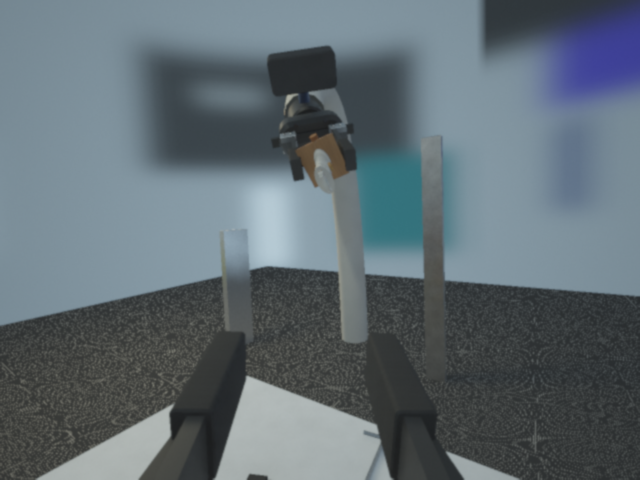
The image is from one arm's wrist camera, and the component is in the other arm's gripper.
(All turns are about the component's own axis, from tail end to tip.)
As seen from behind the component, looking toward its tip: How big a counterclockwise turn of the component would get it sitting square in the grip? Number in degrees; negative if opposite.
17
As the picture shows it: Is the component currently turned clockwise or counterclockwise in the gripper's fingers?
Counterclockwise
